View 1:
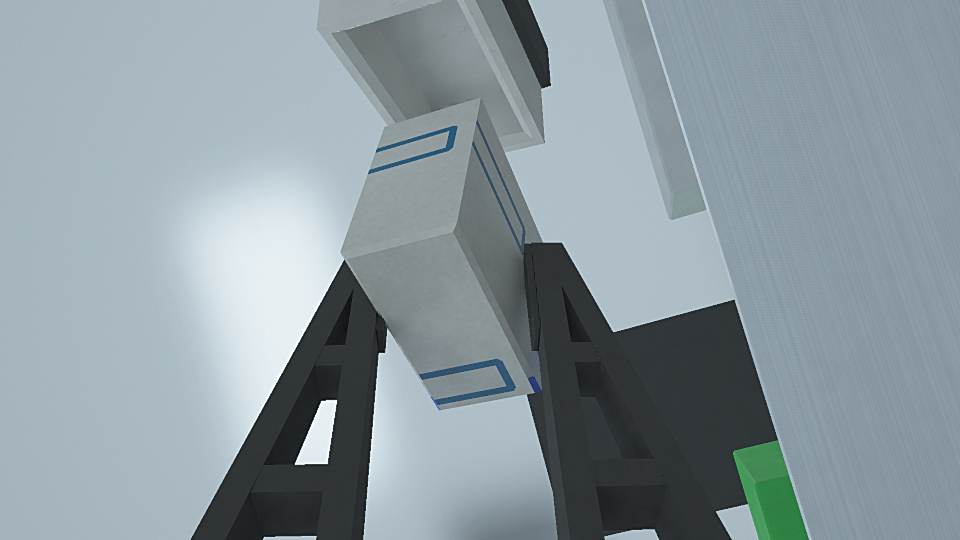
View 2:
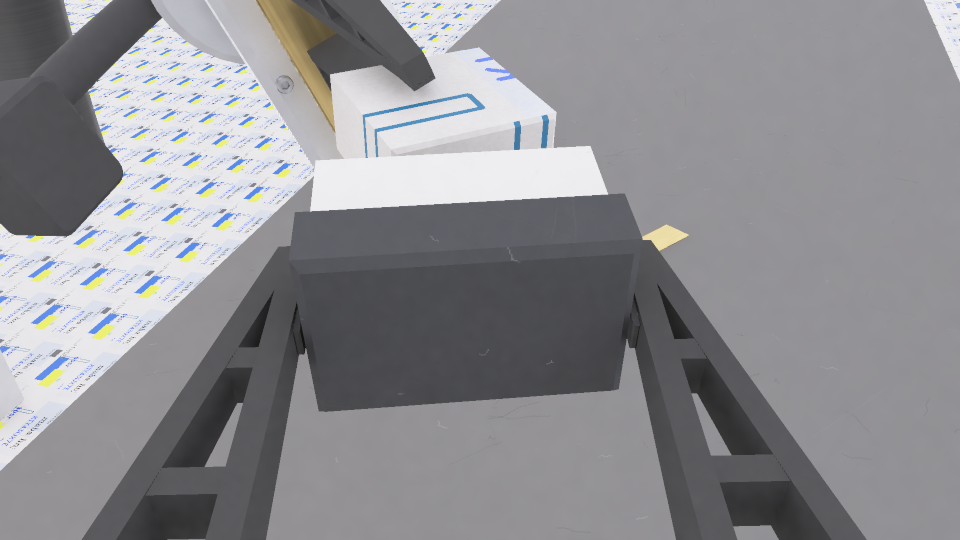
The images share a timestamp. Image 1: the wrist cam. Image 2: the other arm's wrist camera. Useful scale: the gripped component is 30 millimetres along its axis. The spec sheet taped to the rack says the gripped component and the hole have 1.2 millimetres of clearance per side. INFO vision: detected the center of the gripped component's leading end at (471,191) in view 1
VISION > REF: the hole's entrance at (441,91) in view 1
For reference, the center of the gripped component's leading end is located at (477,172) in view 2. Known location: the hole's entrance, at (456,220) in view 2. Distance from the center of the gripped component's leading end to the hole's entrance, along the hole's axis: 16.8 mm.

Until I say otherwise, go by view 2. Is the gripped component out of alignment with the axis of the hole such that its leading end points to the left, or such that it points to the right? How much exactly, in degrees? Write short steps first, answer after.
Leading end at (477,172)
20 mm back along its center line: (428,119)
If it were straight, that would be at (467,111)
The difference has a component of 40.4 px to the left
At about 5.52 px/mm, that's 40.4 / 5.52 = 7.3 mm
Its back end leans asin(7.3 / 20) = 21° that way, so its leading end points to the right
Answer: 21 deg right
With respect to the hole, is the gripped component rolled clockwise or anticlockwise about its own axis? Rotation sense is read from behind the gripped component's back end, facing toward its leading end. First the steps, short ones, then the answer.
Across its leading end, its midline runs from (398,192) to (551,154)
Matched to the hole, that would run from (398,194) to (551,151)
So it's rolled about 2° anticlockwise
Answer: Anticlockwise
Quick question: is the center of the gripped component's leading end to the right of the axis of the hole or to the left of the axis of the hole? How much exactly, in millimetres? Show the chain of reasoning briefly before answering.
Leading end at (477,172), hole at (456,220)
Gap along the axis ≈ 16.8 mm
Pushed straight in, it lands at (488,235)
Its miss has a component of 29.6 px to the right
Scale that way ≈ 6.81 px/mm
Offset = 29.6 / 6.81 = 4.3 mm
Answer: 4.3 mm right
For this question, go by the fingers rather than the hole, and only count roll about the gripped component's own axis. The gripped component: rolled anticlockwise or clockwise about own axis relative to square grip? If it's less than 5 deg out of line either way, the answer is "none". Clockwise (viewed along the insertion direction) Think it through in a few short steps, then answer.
Across its leading end, its midline runs from (398,192) to (551,154)
Square in the fingers, that would run from (405,217) to (548,128)
So it's rolled about 22° anticlockwise
Answer: Anticlockwise
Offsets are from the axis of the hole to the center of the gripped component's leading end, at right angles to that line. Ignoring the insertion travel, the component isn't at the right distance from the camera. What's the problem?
It's too far from the camera.
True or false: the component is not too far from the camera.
False
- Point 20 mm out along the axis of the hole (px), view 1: (440,197)
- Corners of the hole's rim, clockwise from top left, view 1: (343,37), (455,4), (524,137), (430,160)
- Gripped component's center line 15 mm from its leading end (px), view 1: (459,254)
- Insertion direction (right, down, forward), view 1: [-0.02, -0.88, 0.48]
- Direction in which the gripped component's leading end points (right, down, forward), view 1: [0.09, -0.65, 0.76]
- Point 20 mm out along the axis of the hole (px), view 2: (447,147)
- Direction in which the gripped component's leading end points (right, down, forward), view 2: [0.45, 0.56, -0.69]
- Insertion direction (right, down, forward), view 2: [0.09, 0.64, -0.76]
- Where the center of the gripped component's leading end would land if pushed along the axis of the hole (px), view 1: (469,105)
